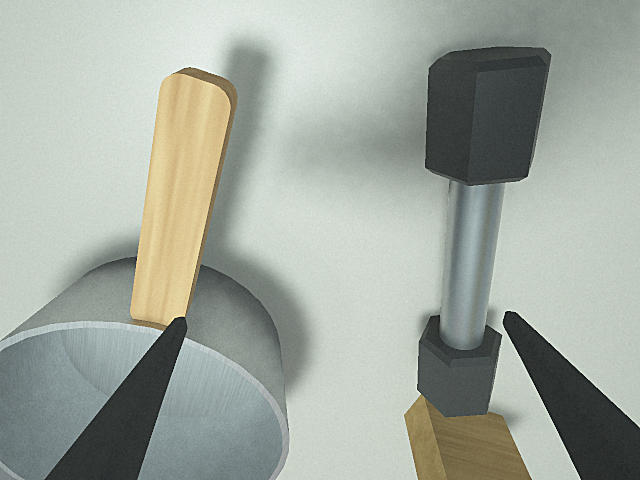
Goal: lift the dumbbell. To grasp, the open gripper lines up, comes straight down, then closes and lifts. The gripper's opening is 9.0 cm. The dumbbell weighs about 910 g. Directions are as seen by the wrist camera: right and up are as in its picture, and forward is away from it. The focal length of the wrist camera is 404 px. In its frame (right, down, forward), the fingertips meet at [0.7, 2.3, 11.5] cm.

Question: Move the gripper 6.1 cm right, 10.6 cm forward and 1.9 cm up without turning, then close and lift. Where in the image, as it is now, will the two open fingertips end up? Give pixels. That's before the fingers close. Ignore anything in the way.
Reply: [362, 248] and [526, 246]

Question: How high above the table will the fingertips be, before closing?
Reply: 0.4 cm

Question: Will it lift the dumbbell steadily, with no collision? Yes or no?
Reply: Yes

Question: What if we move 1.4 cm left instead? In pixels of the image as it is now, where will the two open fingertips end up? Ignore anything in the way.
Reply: [136, 321] and [454, 316]

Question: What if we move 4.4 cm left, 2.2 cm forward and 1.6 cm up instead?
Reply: [79, 262] and [345, 257]

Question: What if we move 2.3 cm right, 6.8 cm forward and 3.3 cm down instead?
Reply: [286, 364] and [485, 360]

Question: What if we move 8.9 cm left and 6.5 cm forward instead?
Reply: [34, 292] and [236, 289]
